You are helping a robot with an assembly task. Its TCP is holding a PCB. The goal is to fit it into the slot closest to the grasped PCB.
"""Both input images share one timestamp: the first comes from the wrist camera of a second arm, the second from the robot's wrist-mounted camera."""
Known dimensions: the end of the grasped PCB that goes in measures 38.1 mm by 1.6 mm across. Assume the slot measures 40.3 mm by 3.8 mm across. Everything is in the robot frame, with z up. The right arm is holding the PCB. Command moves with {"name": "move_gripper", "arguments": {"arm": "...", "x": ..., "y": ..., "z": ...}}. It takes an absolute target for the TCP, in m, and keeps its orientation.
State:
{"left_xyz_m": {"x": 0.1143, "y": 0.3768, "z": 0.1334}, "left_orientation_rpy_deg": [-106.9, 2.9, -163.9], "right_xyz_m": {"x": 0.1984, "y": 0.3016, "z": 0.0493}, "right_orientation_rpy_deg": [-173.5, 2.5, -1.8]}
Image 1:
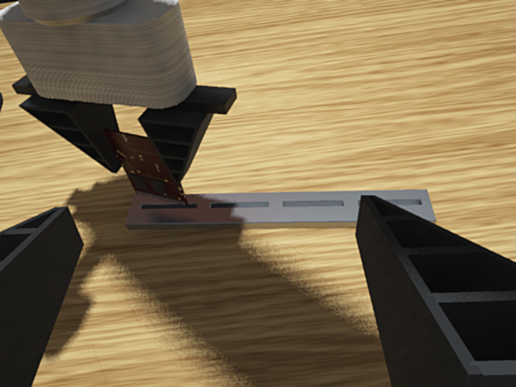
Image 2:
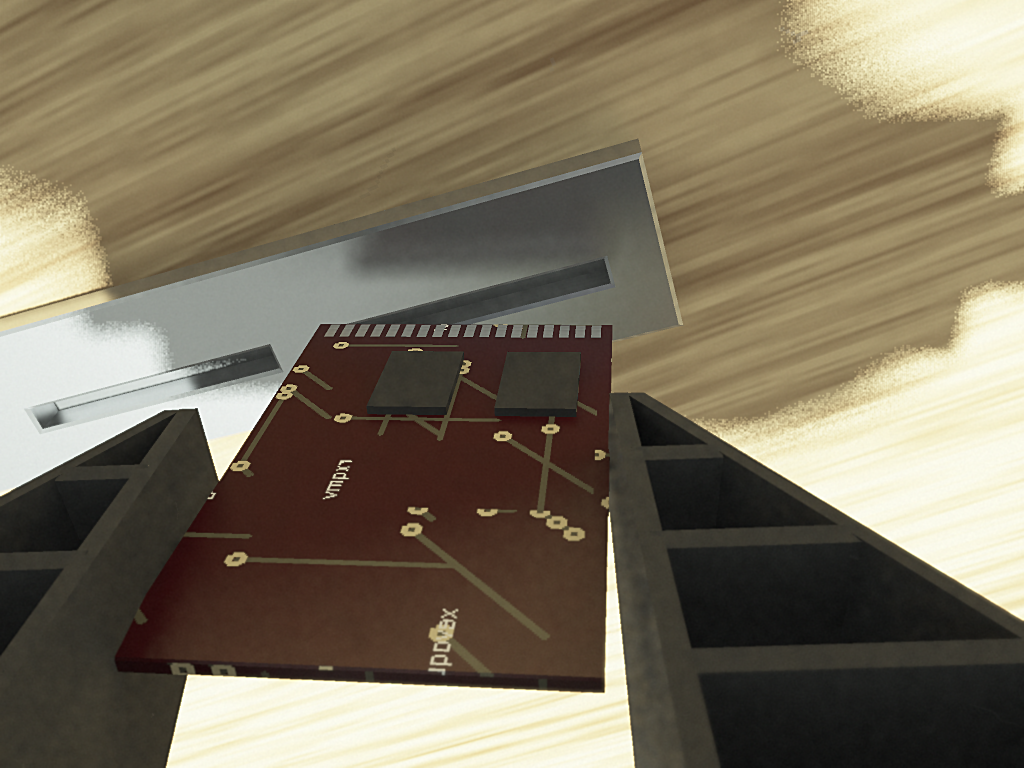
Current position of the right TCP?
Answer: {"x": 0.1984, "y": 0.3016, "z": 0.0493}
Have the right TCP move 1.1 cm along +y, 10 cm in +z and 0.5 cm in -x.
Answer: {"name": "move_gripper", "arguments": {"arm": "right", "x": 0.1934, "y": 0.3126, "z": 0.1493}}
